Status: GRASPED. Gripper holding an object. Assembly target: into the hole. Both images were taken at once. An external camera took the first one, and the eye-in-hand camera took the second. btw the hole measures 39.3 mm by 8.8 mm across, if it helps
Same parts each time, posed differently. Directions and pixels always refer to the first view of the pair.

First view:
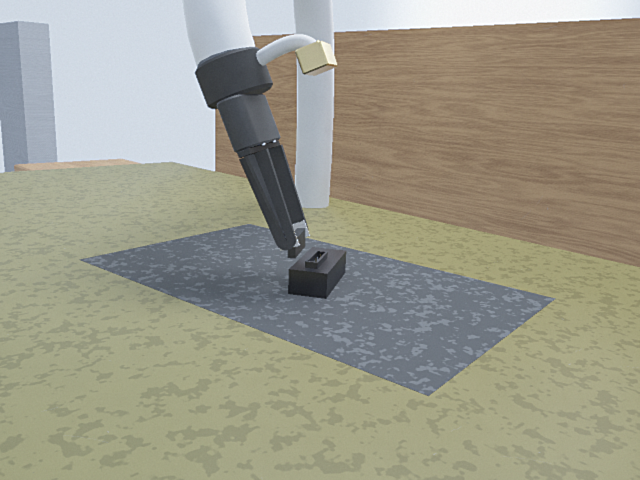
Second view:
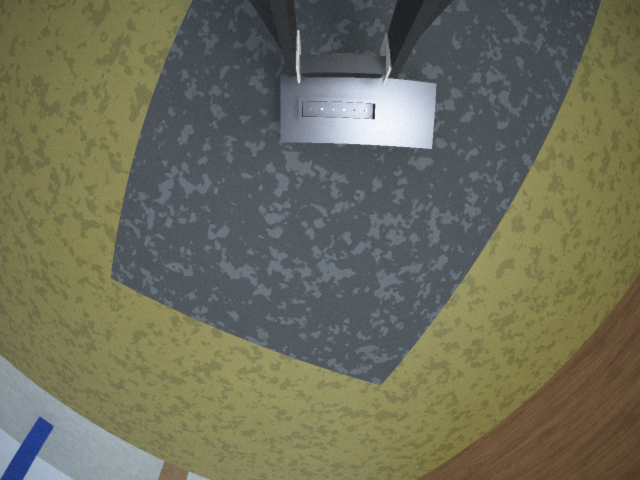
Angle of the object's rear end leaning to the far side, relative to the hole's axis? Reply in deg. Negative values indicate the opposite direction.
-3.2
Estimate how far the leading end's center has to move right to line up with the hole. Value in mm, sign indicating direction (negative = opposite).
20.8
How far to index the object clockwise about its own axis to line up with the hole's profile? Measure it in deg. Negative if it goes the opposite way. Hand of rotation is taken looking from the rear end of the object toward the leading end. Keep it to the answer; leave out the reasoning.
1.2
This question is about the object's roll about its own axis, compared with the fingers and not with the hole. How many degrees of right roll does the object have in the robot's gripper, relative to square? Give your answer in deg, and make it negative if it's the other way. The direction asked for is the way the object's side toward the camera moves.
-0.1
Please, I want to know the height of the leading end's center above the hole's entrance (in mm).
1.6 mm

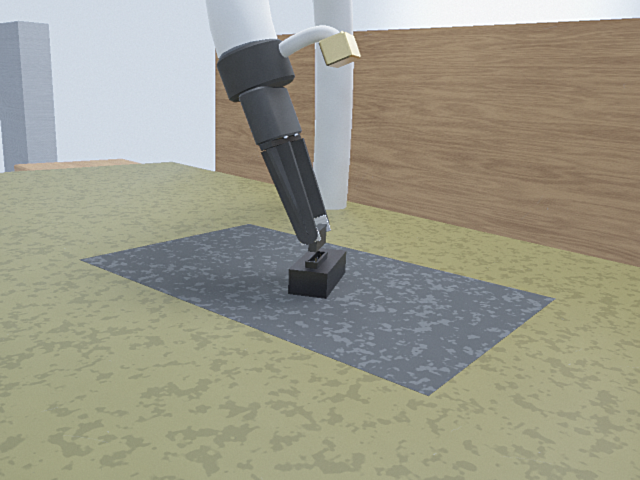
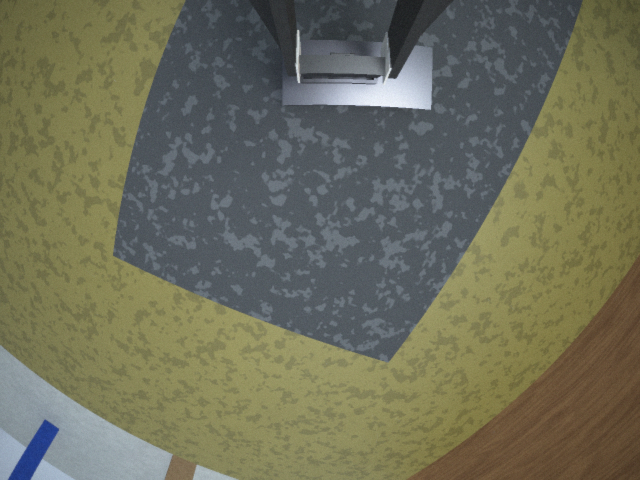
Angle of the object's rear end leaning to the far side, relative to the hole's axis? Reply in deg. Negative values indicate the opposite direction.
0.0
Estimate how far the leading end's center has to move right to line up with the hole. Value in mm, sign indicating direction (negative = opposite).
0.0
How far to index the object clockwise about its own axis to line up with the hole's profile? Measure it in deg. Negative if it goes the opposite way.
0.0
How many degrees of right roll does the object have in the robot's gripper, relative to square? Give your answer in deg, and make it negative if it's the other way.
0.0
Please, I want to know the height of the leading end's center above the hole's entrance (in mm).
9.6 mm

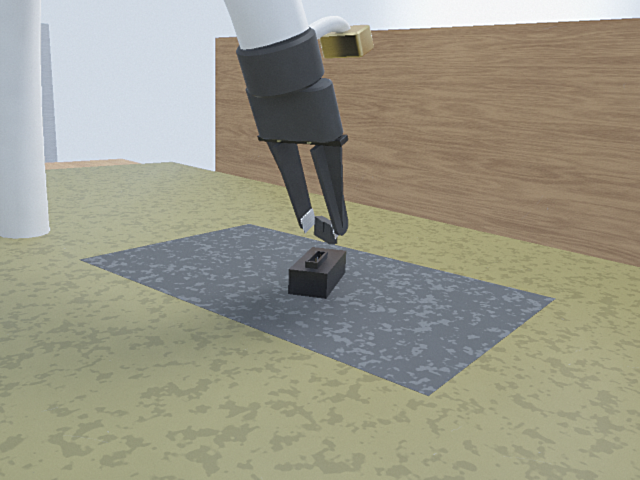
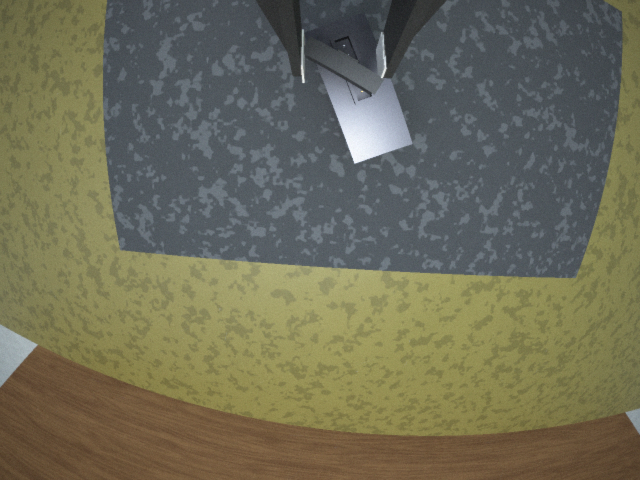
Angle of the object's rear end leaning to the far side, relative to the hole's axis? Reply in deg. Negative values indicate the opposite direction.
0.0
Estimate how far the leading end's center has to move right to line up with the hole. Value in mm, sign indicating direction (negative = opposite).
-7.6
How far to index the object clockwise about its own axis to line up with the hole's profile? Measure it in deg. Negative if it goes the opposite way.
38.4
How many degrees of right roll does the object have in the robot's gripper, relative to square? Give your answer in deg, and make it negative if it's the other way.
-30.5
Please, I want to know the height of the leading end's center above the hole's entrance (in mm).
18.4 mm

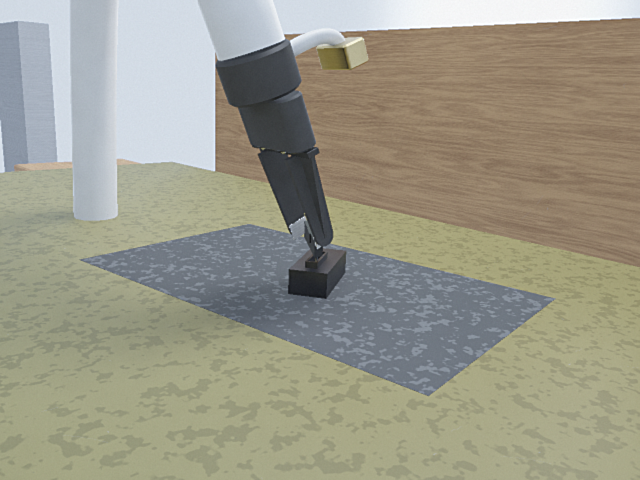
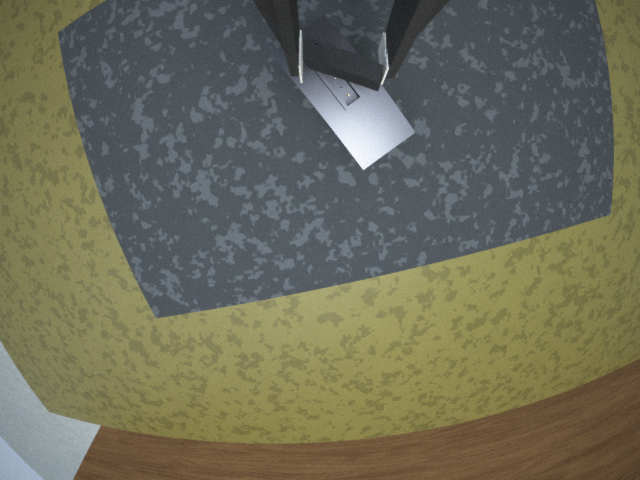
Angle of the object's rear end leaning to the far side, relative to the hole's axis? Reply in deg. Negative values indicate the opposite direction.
-17.7
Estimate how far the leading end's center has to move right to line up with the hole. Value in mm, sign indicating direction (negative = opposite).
4.3
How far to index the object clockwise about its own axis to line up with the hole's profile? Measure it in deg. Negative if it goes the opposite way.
31.6
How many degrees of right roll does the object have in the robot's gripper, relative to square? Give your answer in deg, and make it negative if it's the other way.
-21.8
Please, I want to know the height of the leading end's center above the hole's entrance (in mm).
8.2 mm

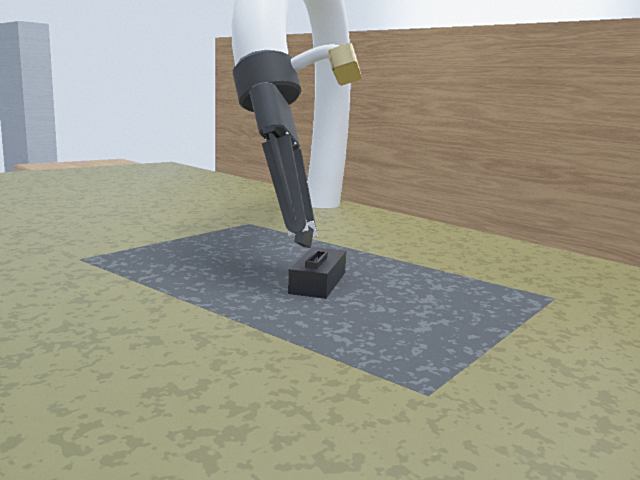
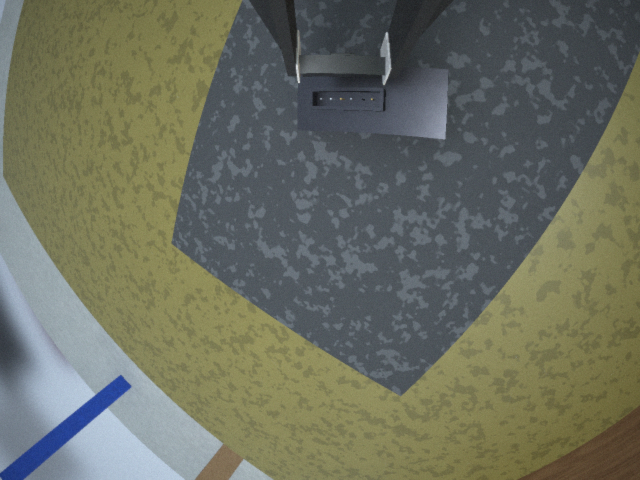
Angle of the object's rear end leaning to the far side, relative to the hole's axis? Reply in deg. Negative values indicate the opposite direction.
20.9
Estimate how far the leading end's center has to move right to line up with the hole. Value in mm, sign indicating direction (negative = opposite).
14.9
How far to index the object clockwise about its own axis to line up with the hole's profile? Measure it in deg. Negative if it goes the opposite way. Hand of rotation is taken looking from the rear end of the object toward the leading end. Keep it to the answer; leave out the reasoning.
0.3
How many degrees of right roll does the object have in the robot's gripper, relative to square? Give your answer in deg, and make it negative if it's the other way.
0.0
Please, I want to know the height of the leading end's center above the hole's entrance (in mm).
9.9 mm
